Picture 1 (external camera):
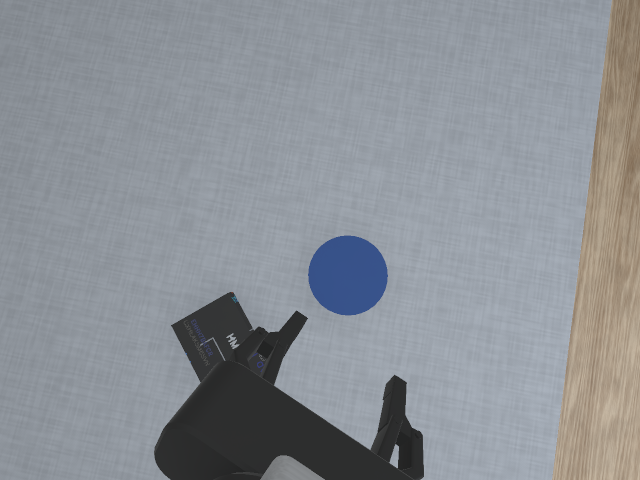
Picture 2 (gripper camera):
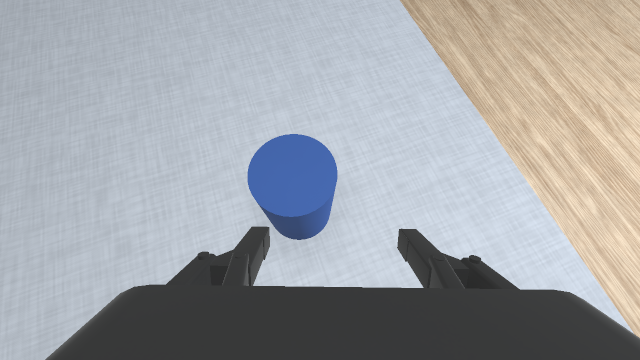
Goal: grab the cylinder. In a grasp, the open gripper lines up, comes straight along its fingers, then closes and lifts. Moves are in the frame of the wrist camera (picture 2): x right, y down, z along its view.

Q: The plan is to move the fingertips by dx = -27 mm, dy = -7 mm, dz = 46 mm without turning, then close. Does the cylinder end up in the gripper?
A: No

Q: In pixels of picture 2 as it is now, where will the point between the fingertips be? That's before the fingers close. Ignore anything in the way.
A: (294, 214)

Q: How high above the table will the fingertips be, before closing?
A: 71 mm
